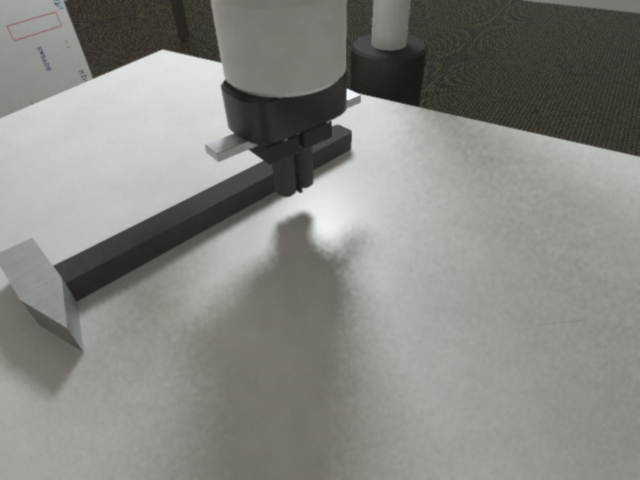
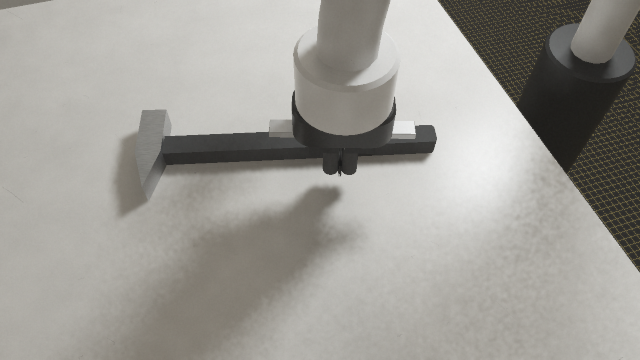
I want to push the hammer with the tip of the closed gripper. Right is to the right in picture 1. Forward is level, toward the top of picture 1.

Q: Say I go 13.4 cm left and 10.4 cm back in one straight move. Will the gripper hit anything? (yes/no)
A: yes
